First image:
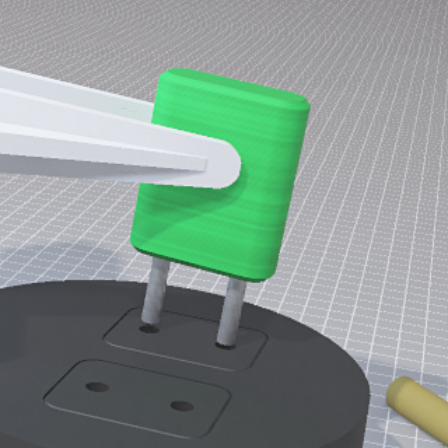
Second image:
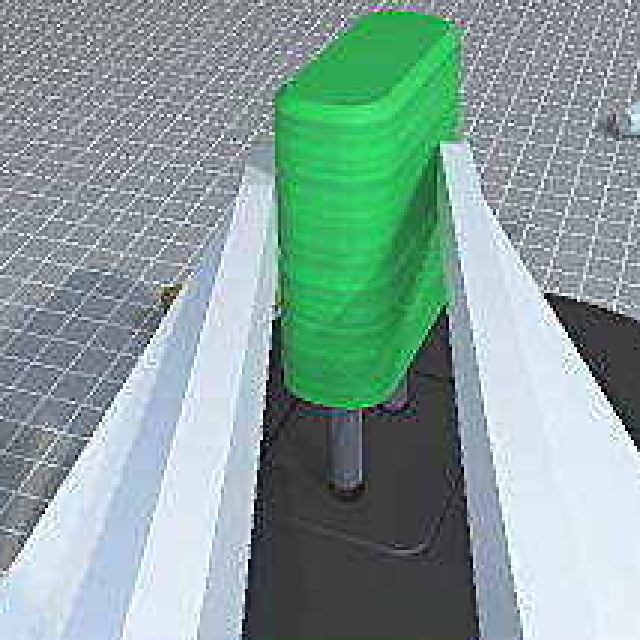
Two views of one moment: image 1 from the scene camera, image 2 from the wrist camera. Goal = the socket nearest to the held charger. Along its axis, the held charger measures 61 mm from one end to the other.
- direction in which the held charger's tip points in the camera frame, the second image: [0.00, 0.88, 0.48]
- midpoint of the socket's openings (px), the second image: [370, 444]
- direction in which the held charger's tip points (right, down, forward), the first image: [-0.17, 0.96, 0.24]
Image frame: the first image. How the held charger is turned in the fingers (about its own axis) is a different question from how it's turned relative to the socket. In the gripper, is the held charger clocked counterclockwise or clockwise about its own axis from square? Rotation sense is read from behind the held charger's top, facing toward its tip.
clockwise
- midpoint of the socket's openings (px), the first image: [187, 337]
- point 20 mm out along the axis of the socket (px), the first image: [196, 258]
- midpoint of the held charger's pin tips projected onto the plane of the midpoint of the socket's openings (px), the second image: [370, 445]
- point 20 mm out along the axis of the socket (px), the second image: [370, 341]
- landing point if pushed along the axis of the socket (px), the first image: [186, 337]
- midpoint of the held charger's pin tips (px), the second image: [370, 439]
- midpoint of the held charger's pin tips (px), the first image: [187, 333]
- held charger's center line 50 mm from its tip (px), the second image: [372, 136]
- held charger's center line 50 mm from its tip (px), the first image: [226, 132]
